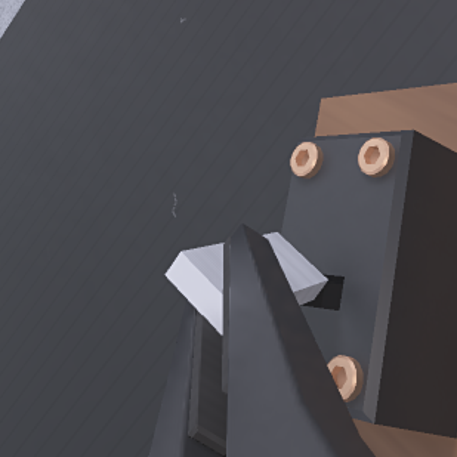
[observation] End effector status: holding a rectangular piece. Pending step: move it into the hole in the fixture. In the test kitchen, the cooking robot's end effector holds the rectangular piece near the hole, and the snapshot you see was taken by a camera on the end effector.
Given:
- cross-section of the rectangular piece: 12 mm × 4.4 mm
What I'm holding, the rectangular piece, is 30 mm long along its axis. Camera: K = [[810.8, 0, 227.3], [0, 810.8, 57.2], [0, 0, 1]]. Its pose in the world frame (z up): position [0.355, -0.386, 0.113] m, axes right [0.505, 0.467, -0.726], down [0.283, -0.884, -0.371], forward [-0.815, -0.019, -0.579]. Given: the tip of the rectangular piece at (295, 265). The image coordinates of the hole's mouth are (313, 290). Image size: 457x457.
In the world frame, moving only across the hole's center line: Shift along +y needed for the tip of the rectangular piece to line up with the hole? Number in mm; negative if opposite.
-3.2

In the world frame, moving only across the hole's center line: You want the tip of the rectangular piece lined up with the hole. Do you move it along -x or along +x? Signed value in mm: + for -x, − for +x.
-0.1

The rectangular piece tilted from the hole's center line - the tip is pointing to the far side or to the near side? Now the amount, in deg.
far side, 21°

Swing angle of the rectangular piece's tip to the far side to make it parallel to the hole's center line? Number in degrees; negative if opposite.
-21

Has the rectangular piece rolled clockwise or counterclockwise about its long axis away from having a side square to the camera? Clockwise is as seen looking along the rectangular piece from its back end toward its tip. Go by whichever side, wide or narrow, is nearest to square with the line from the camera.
counterclockwise

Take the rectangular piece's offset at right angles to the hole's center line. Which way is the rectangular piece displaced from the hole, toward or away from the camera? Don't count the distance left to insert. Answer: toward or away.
toward

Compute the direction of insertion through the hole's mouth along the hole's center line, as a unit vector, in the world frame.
[0.00, 0.00, -1.00]

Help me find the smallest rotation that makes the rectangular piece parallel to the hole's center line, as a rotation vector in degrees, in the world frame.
[-8, -24, 0]

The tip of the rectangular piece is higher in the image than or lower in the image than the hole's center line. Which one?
higher

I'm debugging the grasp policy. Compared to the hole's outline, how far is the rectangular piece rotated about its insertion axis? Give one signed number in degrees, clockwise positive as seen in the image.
37°

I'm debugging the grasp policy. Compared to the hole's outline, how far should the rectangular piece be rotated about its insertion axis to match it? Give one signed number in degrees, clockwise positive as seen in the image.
-37°
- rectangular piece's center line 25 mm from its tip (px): (218, 287)
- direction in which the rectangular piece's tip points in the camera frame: [0.51, 0.09, 0.85]
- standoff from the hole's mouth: 6.7 mm
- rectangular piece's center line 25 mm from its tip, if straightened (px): (184, 228)
